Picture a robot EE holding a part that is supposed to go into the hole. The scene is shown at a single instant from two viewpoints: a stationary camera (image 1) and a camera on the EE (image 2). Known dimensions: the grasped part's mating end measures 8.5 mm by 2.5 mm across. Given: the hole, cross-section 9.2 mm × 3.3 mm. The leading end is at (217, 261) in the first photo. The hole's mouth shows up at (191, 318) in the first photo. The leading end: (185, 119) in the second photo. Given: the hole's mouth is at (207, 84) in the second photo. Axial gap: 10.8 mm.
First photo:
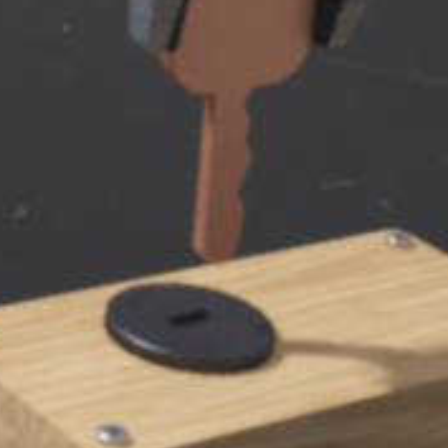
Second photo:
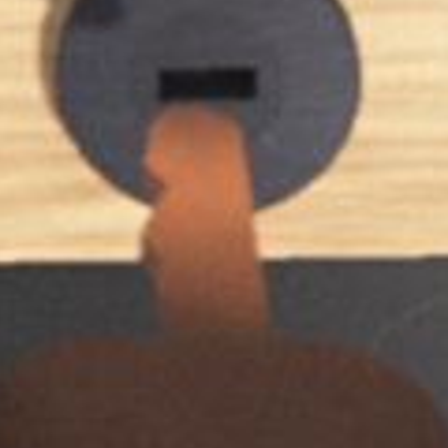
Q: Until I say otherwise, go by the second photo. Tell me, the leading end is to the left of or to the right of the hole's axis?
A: left
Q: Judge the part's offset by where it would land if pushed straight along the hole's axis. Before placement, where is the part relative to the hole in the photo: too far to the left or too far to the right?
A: It's too far to the left.
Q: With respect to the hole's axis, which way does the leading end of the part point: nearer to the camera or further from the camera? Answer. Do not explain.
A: nearer
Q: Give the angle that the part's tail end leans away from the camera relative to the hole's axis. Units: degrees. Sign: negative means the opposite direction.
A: 3.5
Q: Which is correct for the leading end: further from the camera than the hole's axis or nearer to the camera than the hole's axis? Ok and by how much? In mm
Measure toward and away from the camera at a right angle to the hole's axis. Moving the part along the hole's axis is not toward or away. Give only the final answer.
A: nearer, 1.8 mm
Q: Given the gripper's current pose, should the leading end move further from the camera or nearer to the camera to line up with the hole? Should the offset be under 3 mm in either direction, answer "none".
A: none
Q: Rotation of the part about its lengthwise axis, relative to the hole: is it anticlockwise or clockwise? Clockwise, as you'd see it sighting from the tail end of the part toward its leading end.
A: clockwise
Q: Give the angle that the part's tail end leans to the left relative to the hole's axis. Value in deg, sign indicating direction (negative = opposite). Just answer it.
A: -2.8
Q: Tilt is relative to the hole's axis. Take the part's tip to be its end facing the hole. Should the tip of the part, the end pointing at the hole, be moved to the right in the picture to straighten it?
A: Yes
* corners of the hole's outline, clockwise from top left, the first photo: (163, 318), (206, 309), (219, 318), (176, 327)
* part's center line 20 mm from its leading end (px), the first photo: (227, 146)
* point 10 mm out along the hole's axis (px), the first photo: (200, 263)
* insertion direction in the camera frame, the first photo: [-0.11, 0.92, 0.37]
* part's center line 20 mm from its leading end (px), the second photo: (197, 264)
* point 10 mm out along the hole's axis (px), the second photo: (208, 134)
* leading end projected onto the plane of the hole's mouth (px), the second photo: (185, 66)
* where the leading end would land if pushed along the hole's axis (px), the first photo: (207, 321)
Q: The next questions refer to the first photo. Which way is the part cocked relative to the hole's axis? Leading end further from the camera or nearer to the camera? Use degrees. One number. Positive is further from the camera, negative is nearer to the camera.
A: -0.8
